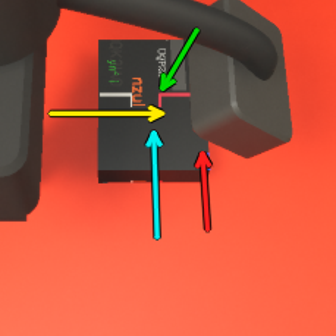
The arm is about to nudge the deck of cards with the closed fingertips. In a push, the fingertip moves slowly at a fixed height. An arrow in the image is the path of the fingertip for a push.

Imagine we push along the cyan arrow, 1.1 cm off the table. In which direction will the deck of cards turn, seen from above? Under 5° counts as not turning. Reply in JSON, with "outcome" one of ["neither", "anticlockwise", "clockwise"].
{"outcome": "neither"}
